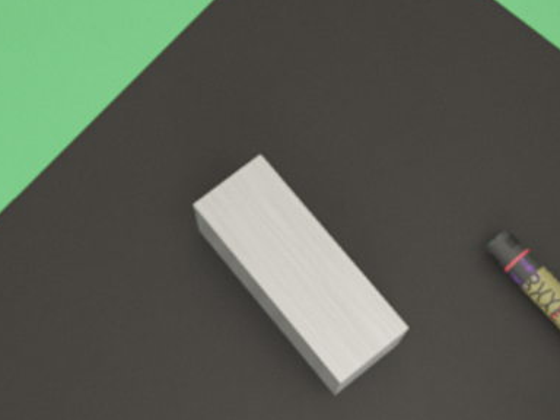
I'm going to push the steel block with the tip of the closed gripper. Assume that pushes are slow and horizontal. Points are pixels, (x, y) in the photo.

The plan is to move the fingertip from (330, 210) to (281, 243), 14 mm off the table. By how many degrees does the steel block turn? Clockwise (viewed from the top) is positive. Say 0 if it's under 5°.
-18
